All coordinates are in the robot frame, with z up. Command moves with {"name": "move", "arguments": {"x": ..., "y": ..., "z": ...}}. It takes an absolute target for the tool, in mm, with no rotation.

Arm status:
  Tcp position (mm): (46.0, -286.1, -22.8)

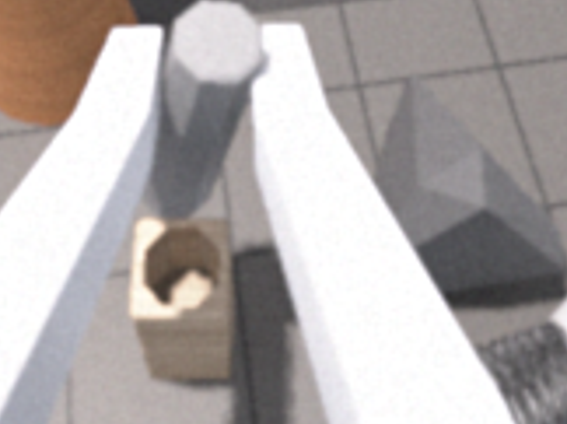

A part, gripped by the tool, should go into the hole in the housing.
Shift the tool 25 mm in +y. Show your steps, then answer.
Now at (46.0, -286.1, -22.8)
Move by (0.0, 25.0, 0.0)
x: 46.0 + 0.0 = 46.0
y: -286.1 + 25.0 = -261.1
z: -22.8 + 0.0 = -22.8
Answer: {"name": "move", "arguments": {"x": 46.0, "y": -261.1, "z": -22.8}}
